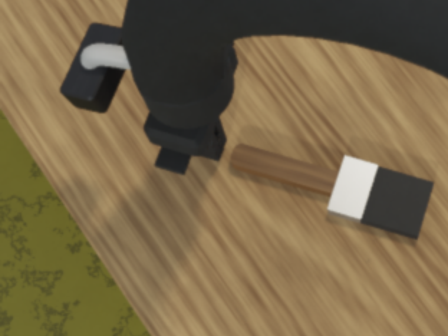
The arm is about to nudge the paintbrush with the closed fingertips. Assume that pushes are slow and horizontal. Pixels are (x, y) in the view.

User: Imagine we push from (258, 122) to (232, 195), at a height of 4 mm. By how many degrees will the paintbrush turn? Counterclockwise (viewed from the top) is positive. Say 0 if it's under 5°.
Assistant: 26
